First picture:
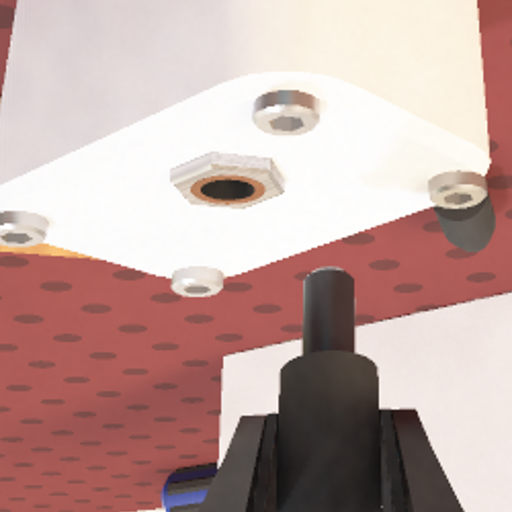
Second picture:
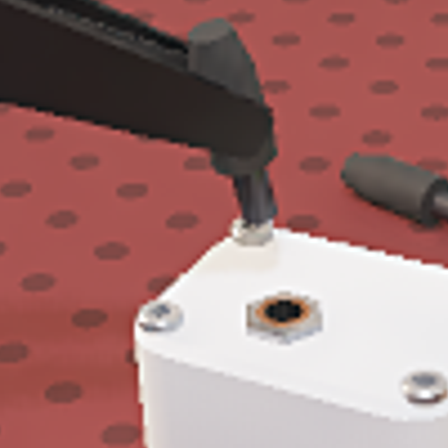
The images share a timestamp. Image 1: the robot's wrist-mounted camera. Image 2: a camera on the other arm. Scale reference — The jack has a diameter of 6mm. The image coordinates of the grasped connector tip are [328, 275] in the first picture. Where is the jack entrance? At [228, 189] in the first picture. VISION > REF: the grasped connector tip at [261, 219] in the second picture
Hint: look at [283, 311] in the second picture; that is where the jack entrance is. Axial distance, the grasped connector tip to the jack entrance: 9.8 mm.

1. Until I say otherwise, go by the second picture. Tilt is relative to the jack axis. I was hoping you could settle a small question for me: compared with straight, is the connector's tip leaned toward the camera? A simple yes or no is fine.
No
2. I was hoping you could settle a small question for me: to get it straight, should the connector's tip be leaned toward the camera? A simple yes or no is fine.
Yes
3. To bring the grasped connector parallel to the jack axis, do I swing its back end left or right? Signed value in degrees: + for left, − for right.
-10.4
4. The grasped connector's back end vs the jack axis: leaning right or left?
Left
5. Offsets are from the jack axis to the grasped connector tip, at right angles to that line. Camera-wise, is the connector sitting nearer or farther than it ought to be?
farther
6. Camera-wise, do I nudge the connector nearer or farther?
nearer
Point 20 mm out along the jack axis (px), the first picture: [219, 374]
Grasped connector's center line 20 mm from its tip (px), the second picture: [230, 105]
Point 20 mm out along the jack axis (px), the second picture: [277, 193]
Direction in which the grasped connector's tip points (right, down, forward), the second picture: [0.21, 0.75, 0.63]
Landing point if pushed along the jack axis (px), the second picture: [265, 274]
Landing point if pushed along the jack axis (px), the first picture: [328, 190]
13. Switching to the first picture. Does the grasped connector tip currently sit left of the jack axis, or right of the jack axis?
Right
